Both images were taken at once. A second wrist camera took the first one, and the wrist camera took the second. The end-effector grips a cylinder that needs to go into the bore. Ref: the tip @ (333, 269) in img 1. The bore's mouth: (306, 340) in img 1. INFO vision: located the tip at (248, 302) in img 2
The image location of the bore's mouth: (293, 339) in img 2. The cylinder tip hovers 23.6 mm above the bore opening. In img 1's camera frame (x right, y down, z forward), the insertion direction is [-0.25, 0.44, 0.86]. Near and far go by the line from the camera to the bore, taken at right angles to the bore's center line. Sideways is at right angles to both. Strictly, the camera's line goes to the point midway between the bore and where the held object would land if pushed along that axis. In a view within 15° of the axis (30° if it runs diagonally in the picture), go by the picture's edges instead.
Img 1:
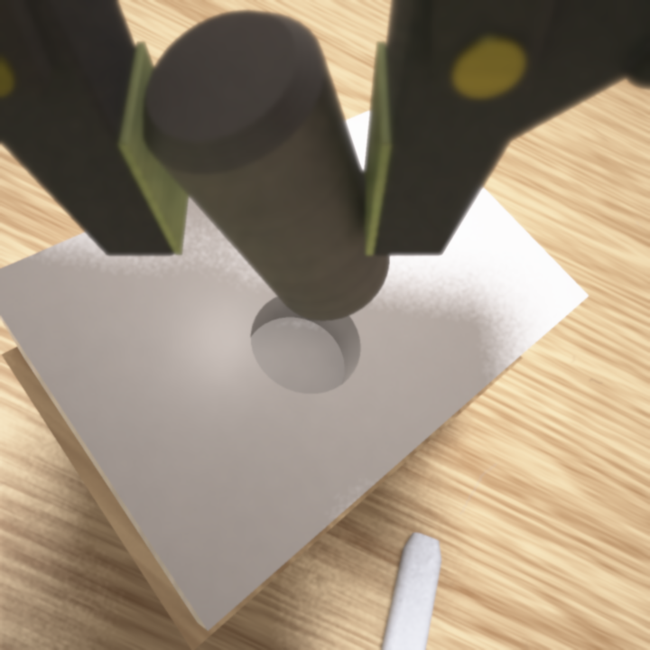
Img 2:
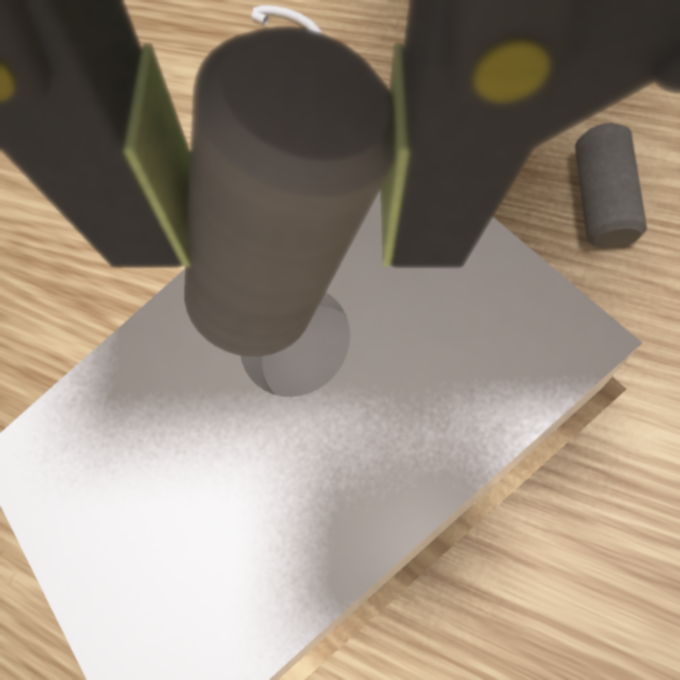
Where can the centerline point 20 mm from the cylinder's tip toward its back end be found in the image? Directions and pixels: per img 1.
(293, 200)
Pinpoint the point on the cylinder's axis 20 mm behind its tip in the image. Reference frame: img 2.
(269, 228)
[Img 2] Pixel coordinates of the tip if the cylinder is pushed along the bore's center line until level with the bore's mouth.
(298, 346)
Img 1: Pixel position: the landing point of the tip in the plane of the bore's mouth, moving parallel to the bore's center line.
(301, 333)
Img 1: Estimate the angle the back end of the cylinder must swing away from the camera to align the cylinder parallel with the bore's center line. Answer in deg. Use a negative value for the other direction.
+19
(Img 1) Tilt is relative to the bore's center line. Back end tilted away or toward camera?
toward
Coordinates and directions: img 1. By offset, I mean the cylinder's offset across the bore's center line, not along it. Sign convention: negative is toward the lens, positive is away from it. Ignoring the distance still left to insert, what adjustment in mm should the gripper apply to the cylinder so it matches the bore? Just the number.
-1
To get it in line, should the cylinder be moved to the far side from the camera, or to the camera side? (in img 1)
To the camera side, 1 mm.
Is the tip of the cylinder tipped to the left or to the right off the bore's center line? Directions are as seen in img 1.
right
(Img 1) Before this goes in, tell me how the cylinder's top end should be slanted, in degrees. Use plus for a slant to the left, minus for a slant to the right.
-24°
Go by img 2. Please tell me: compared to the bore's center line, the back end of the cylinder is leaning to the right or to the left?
right
